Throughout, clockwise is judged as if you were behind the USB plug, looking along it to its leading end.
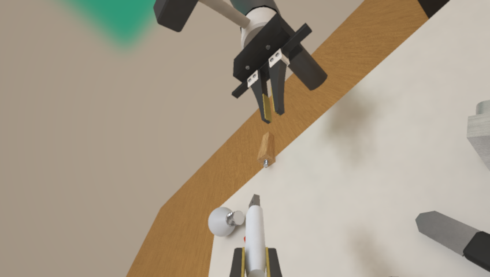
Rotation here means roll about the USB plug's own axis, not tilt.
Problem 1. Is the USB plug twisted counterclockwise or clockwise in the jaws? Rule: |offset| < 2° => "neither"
Clockwise
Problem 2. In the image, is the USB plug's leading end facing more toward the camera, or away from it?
Away
